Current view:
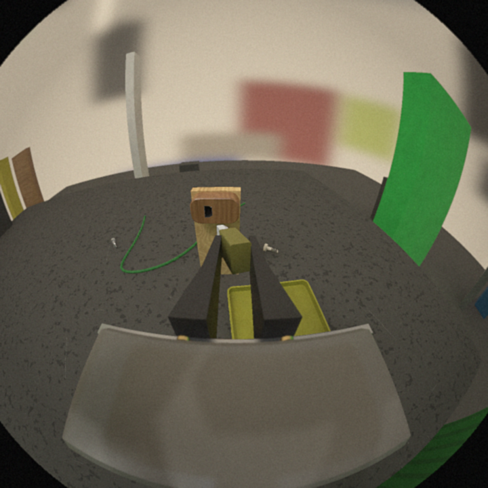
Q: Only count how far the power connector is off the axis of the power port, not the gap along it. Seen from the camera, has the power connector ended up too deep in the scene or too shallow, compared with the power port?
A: Too shallow

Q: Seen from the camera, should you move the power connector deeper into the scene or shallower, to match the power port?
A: Deeper

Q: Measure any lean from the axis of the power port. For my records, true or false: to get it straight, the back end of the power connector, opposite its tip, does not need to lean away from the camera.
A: False

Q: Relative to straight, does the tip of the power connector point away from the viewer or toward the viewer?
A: away

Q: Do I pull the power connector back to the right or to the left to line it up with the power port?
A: left

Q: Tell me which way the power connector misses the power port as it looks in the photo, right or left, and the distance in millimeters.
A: Right, 17.8 millimeters

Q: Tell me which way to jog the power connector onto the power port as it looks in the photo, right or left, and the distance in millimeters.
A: Left, 17.8 millimeters

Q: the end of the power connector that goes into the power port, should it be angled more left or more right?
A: right
